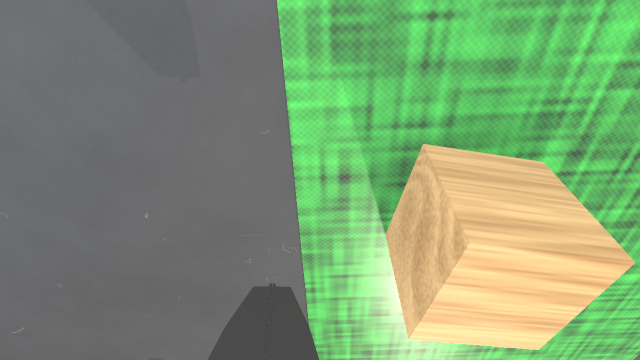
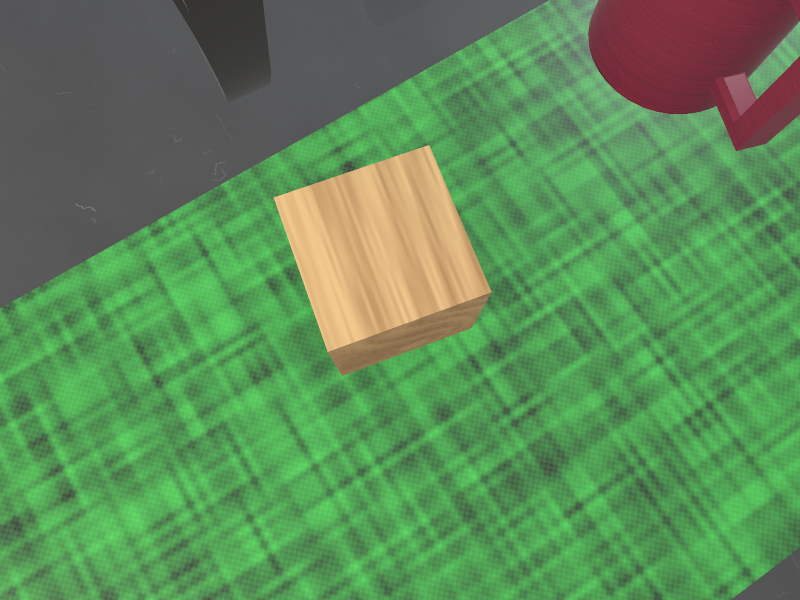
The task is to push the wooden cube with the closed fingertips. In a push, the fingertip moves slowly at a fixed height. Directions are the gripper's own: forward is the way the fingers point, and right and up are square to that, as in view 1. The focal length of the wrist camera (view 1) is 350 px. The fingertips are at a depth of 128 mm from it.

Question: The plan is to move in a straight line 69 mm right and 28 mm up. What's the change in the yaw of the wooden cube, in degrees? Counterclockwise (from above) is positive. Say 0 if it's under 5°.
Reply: -18
